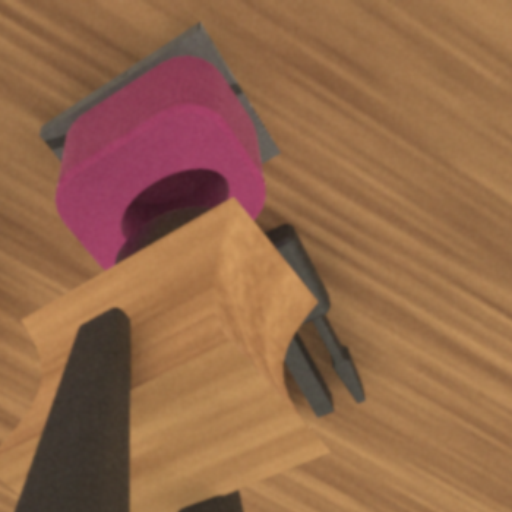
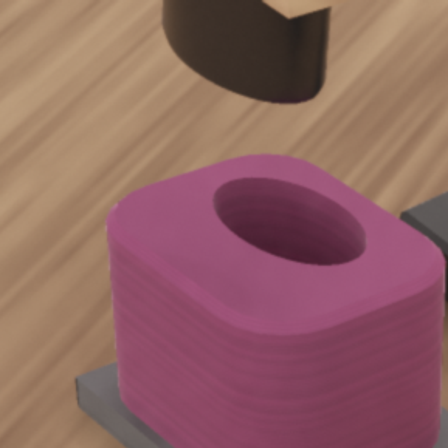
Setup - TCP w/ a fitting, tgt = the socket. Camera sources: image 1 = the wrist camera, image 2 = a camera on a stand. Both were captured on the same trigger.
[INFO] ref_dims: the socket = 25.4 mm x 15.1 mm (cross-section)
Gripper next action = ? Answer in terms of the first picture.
Tilt the fitting's back end 3.8° right and 4.2° closer to the camera, pivoting on its tip. Roll it 3.1° clockwise, as seen from its back end. Shift the fitting 5.1 mm farther from the camera. Then guide it straight in.

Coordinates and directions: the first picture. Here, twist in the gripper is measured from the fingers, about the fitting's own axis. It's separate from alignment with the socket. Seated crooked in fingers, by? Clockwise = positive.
-3.0°

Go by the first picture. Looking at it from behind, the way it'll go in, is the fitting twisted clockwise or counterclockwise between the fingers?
counterclockwise
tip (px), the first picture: (172, 245)
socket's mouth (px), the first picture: (174, 209)
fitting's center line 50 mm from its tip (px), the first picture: (152, 445)
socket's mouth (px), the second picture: (289, 219)
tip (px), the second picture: (242, 57)
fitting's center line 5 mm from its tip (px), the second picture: (244, 20)
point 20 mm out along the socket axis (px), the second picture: (286, 74)
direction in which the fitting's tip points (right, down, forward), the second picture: [-0.16, 0.77, 0.62]
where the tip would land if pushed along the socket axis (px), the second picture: (248, 222)
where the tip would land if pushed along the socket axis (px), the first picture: (171, 187)
